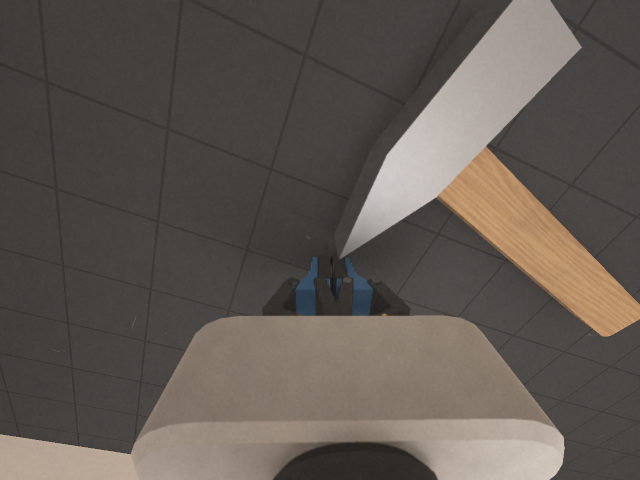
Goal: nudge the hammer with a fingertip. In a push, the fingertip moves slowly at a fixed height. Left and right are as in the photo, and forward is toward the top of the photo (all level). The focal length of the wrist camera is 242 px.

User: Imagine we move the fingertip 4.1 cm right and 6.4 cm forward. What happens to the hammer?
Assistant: It slides, and turns clockwise by about 20° (seen from above).

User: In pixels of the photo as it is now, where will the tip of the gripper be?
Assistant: (410, 167)

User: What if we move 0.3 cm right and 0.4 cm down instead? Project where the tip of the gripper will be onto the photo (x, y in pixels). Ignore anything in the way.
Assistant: (334, 265)

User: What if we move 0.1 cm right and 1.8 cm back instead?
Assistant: (330, 291)

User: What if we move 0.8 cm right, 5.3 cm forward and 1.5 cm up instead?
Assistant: (351, 194)

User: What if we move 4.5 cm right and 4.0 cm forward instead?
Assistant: (409, 210)
